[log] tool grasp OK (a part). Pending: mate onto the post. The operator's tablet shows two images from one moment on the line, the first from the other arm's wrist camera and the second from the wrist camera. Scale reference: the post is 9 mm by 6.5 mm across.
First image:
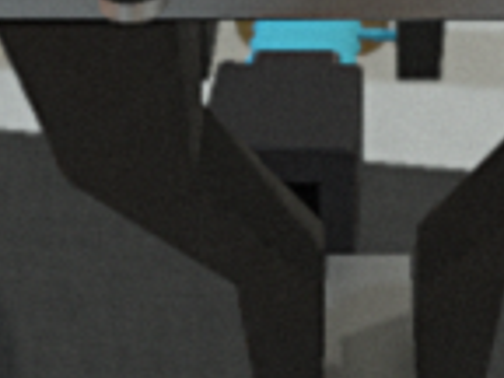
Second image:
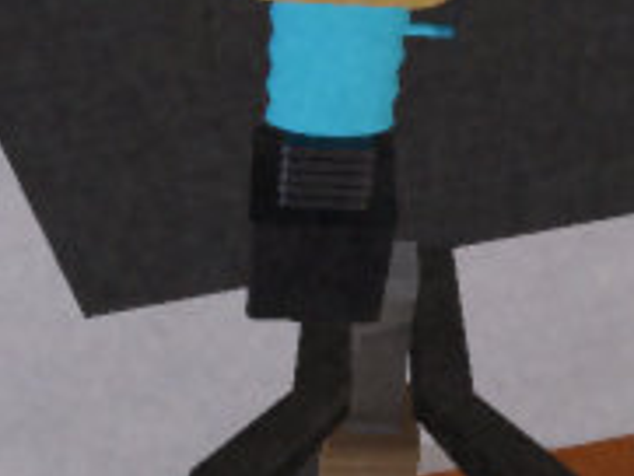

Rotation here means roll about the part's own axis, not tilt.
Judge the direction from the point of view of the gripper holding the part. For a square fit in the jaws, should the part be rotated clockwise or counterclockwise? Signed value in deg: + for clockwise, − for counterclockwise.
0.0
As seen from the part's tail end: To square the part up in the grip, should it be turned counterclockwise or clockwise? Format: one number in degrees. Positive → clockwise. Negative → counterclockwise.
0.0
